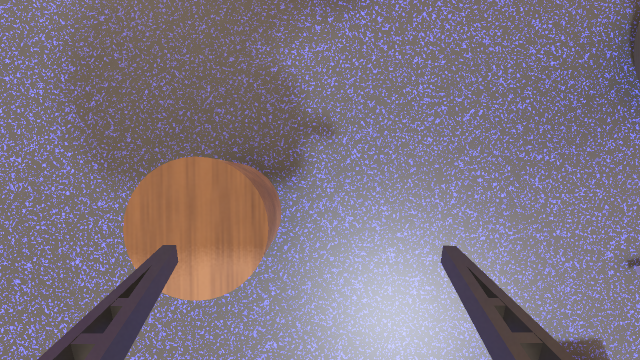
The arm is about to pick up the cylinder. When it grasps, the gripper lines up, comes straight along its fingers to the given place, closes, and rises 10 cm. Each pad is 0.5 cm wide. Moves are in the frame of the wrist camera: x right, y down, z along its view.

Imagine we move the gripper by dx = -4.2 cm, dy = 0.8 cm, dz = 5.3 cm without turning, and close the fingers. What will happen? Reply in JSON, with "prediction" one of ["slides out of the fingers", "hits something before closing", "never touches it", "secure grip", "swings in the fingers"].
{"prediction": "secure grip"}

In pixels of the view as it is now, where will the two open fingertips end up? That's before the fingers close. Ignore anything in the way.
(119, 249) and (294, 249)

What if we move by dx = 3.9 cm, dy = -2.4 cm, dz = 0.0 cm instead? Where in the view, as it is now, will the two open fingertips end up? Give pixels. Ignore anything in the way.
(331, 157) and (593, 159)

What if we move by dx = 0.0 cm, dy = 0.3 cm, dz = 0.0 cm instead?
(177, 263) and (441, 264)
